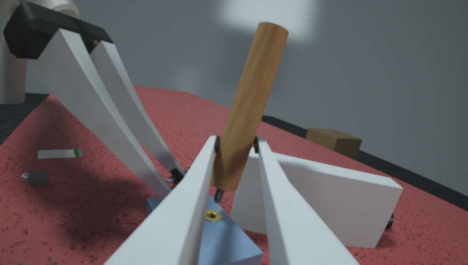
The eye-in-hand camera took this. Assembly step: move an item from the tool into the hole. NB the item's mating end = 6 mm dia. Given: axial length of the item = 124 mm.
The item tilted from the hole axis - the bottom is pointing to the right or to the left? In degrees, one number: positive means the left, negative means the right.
6

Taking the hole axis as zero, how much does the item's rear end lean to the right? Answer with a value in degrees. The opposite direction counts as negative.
6

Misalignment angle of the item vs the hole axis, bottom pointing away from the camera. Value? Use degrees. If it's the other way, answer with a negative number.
-3

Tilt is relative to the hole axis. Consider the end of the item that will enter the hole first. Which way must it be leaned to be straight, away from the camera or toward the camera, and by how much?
Away from the camera, 3°

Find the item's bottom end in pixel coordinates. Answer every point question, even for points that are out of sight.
(216,201)

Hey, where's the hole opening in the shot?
(211,214)

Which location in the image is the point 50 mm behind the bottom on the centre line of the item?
(239,135)

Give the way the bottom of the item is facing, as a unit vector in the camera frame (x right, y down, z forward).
[-0.31, 0.94, 0.16]

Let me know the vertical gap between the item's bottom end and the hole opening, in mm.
10.8 mm

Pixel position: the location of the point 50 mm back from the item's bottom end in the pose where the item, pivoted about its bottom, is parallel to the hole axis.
(231,133)

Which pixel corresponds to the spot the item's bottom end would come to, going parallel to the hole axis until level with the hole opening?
(214,214)
